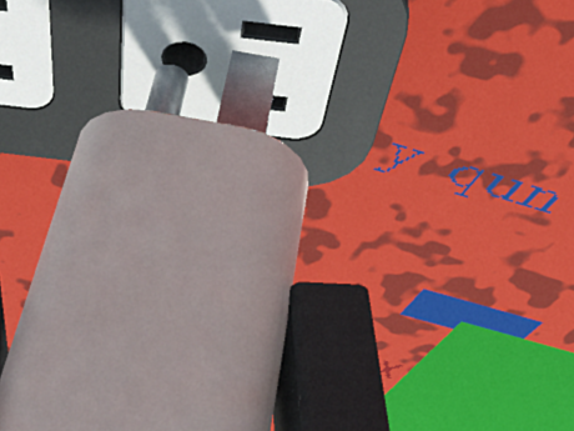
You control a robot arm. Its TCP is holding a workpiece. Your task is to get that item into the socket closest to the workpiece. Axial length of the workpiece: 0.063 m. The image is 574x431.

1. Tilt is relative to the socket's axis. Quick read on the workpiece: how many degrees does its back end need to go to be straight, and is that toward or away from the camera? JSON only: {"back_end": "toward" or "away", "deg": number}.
{"back_end": "toward", "deg": 5}
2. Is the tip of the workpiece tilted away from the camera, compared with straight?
No
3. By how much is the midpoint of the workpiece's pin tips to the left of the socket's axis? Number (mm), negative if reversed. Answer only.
+1.4
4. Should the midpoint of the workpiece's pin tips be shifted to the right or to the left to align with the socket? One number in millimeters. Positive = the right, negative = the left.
+1.4
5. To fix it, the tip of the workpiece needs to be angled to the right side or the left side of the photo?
It needs to be angled to the left side.
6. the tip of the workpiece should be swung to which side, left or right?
left
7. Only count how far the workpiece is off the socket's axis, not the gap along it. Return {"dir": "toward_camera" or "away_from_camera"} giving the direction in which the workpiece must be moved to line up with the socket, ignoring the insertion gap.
{"dir": "toward_camera"}
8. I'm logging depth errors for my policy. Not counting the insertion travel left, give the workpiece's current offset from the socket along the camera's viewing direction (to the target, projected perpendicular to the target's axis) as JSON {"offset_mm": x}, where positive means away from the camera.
{"offset_mm": 2.6}
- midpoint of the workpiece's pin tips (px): (214, 81)
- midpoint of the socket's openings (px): (227, 63)
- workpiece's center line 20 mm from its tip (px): (186, 198)
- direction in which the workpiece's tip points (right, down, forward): [0.20, -0.80, 0.57]
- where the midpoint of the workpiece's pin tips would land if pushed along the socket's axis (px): (215, 76)
